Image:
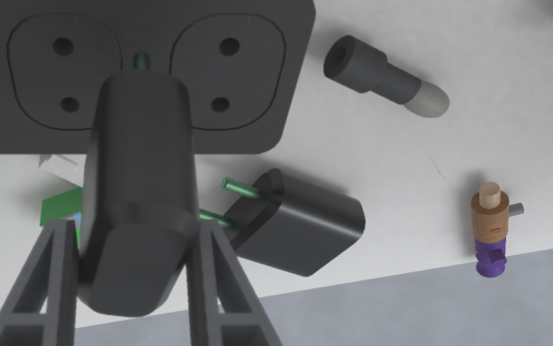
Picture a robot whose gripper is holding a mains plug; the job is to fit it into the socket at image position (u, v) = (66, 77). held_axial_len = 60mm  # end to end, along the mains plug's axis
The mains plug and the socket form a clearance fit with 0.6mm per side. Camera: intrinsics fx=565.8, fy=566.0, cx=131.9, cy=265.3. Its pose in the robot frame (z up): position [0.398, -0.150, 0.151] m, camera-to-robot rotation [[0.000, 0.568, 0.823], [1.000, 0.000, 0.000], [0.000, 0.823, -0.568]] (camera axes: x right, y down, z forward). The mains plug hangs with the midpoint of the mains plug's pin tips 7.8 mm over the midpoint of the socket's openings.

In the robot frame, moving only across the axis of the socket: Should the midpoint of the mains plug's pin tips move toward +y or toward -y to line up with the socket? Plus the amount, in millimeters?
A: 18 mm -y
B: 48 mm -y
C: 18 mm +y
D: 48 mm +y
A
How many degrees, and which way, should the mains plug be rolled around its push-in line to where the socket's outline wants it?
12° counterclockwise.
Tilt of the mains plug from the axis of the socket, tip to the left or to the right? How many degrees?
0 deg
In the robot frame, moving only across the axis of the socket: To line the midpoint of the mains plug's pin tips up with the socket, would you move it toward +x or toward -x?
+x
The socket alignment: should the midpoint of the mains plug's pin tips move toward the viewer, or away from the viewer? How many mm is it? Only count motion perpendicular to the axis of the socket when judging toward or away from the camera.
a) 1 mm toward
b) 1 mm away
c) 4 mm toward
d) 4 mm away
d
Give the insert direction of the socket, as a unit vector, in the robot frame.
[0.00, 0.00, -1.00]
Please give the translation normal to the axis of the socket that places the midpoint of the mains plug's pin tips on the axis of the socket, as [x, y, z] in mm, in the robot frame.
[2.2, -18.4, 0.0]
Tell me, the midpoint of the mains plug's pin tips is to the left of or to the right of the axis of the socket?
right
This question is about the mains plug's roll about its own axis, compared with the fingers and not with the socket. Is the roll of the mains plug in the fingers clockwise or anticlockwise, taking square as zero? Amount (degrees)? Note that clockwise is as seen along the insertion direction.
clockwise, 12 deg
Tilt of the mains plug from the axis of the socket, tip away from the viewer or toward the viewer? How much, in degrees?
0 deg
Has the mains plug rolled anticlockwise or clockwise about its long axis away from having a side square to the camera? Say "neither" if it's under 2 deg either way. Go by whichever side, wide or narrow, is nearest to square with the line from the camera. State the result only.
clockwise
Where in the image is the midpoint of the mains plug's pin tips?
(133,88)
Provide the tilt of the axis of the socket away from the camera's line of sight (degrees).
37 deg
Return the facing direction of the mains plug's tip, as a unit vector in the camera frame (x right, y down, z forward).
[0.00, -0.82, 0.57]
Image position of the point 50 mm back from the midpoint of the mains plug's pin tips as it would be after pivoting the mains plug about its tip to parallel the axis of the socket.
(133,238)
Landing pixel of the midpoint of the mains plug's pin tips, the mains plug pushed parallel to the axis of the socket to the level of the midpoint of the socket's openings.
(133,70)
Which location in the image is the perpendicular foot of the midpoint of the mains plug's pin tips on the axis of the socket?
(64,95)
